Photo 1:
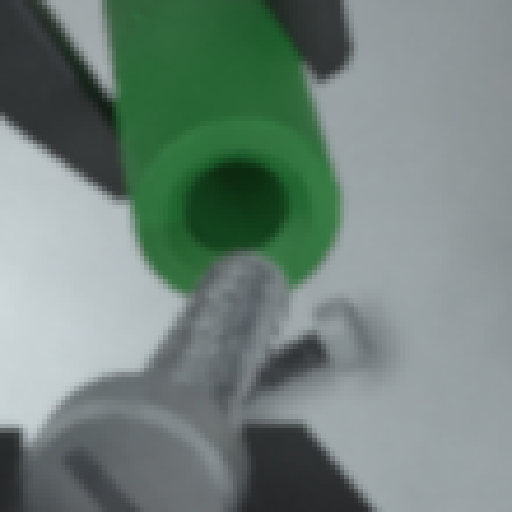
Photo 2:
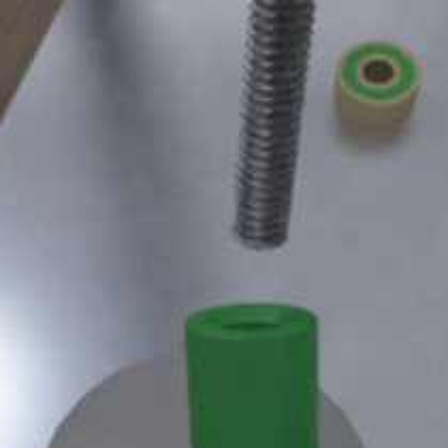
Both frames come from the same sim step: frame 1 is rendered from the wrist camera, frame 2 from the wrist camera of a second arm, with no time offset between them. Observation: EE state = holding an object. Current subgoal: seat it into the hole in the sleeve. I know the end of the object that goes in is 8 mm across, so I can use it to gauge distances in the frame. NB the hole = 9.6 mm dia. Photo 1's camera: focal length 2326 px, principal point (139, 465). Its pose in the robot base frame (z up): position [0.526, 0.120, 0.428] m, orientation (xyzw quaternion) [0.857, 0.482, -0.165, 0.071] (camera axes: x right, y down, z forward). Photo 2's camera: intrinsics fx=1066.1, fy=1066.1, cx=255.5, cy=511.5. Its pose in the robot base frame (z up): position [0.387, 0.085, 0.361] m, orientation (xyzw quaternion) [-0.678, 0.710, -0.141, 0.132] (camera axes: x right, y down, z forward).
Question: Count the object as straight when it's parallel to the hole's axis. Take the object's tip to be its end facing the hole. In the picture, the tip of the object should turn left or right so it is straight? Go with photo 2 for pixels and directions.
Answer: right
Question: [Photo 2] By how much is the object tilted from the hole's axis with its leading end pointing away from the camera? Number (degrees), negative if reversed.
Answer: 19
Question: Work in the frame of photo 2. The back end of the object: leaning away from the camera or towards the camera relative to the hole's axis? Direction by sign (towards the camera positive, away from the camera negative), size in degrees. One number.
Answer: 19
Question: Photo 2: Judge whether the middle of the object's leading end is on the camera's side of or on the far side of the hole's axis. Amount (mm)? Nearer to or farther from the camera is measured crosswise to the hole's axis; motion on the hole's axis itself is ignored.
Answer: far side, 1.2 mm
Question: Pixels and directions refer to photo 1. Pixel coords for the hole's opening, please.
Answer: (238, 217)
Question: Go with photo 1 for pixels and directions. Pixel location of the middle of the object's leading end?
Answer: (245, 296)
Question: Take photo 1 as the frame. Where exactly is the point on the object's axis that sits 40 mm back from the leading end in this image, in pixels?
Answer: (147, 468)
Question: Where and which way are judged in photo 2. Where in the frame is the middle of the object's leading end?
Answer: (259, 236)
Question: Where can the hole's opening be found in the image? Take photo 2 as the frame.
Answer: (250, 317)
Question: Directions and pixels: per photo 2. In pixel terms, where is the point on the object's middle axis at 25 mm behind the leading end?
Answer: (278, 48)
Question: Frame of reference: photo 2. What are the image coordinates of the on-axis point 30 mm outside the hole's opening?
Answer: (244, 85)
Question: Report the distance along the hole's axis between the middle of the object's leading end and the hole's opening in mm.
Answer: 10.8 mm
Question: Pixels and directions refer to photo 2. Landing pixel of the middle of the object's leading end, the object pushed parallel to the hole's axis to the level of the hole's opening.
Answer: (260, 315)
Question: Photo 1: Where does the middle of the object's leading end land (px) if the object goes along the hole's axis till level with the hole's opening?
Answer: (232, 235)
